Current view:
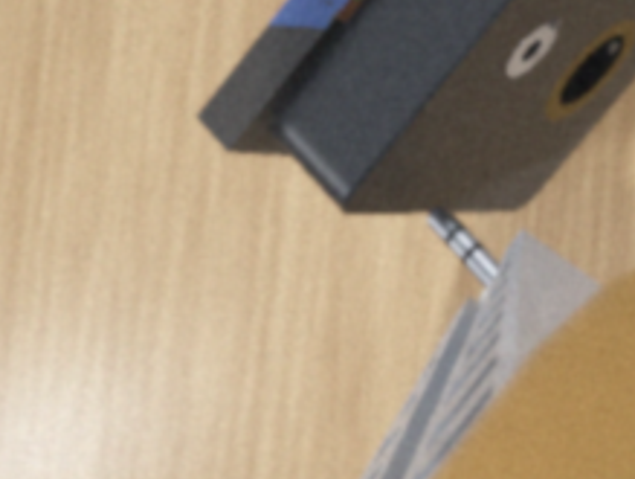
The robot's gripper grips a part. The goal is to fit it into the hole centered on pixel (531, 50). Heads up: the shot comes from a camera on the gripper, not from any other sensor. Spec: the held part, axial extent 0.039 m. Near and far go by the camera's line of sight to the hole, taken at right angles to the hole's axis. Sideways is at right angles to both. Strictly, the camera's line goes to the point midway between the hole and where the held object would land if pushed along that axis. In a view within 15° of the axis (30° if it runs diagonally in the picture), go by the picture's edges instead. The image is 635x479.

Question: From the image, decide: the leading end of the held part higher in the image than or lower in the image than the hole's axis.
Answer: Lower
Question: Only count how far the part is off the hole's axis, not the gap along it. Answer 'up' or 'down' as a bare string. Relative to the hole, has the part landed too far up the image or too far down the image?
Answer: down
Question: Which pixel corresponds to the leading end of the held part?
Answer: (434, 212)
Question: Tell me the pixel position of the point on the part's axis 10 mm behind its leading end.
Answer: (482, 264)
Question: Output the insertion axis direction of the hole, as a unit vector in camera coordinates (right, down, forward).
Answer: [-0.69, -0.63, 0.36]
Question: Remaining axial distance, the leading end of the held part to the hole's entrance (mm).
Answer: 3.4 mm
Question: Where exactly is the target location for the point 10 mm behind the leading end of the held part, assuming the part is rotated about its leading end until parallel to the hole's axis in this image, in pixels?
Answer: (485, 265)
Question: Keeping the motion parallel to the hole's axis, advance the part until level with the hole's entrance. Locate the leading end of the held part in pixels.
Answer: (417, 195)
